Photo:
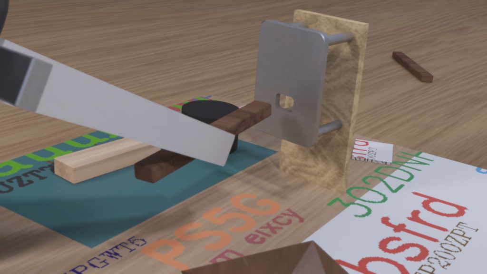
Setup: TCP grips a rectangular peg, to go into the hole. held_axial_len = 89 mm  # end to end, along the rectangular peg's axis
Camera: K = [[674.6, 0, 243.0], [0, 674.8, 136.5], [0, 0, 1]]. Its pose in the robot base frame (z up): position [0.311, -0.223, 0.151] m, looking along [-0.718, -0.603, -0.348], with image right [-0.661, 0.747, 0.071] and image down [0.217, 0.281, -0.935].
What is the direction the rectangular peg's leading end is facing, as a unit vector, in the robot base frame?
[-0.98, -0.16, 0.06]

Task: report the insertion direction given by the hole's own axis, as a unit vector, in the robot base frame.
[-1.00, 0.00, 0.00]

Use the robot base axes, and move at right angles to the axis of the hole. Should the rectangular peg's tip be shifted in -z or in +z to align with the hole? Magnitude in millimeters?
0 mm

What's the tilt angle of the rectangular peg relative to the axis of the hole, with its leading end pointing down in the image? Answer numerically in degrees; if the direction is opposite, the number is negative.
-7

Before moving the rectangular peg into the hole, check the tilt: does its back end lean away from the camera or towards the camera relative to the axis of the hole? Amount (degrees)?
towards, 7°

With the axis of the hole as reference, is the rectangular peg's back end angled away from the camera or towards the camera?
towards

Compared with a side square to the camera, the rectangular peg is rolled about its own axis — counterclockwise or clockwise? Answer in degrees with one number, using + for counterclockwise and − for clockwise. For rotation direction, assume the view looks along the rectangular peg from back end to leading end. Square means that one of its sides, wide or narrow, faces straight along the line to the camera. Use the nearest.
-34

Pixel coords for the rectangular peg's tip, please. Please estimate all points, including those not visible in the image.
[263, 107]

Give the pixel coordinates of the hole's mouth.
[284, 103]

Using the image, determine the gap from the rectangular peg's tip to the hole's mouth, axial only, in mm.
15 mm

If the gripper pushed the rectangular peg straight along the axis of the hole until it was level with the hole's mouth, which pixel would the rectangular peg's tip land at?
[281, 102]
